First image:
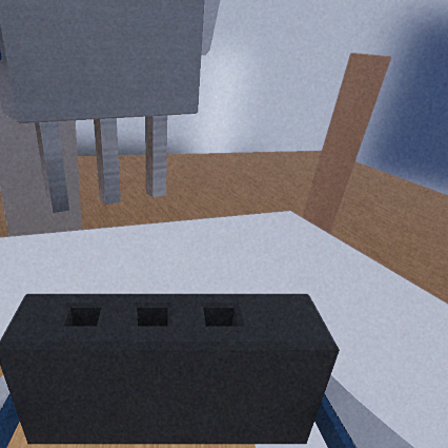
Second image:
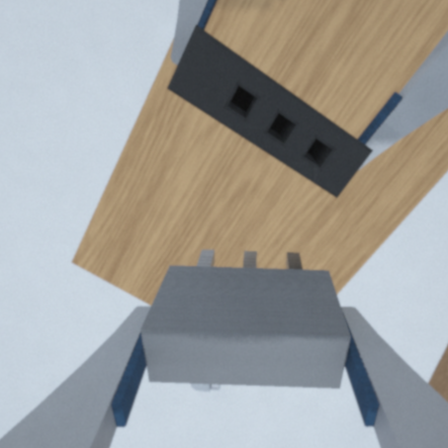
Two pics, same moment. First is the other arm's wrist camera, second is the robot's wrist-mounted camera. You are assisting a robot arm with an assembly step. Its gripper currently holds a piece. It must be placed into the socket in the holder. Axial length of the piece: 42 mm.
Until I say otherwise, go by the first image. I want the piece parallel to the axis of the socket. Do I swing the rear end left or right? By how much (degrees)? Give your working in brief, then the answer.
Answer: Tip at [110, 201]
30 mm back along its center line: [99, 39]
If it were straight, that would be at [95, 39]
The difference has a component of 3.8 px right
At about 5.48 px/mm, that's 3.8 / 5.48 = 0.7 mm
Its rear end leans asin(0.7 / 30) = 1° that way, so its tip points left
=> Left, 1°

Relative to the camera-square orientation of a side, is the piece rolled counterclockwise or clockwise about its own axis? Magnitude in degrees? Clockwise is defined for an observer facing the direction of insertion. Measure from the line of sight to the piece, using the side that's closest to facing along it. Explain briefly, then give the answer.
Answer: Across its tip, its midline runs from [50, 210] to [162, 193]
Square to the camera, that would run from [48, 202] to [169, 199]
So it's rolled about 22° counterclockwise
=> Counterclockwise, 22°

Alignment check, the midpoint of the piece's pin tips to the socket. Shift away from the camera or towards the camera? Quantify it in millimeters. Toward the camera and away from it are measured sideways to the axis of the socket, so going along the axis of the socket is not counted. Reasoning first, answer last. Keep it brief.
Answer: Tip at [110, 201], socket at [151, 313]
Gap along the axis ≈ 8.3 mm
Pushed straight in, it lands at [113, 234]
Its miss has a component of 78.6 px away from the camera
Scale that way ≈ 2.34 px/mm
Offset = 78.6 / 2.34 = 33.6 mm
=> Towards, 33.6 mm

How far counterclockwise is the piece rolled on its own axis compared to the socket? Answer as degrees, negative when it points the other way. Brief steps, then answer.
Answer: Across its tip, its midline runs from [50, 210] to [162, 193]
Matched to the socket, that would run from [49, 200] to [170, 202]
So it's rolled about 30° counterclockwise
=> 30

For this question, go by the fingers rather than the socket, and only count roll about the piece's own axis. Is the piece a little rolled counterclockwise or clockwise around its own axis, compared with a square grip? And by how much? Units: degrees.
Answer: Clockwise, 1°

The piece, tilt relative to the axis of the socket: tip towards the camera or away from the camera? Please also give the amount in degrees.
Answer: Towards, 2°

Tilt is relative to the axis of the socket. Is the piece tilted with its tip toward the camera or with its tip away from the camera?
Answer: It's tilted 2° with its tip toward the camera.
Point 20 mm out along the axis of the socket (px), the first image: [148, 199]
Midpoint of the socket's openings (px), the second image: [281, 128]
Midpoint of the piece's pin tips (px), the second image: [250, 256]
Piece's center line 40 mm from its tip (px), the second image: [245, 354]
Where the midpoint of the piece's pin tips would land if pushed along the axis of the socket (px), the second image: [250, 244]

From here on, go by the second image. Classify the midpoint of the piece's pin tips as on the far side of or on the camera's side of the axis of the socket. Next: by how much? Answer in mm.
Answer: Far side, 31.5 mm
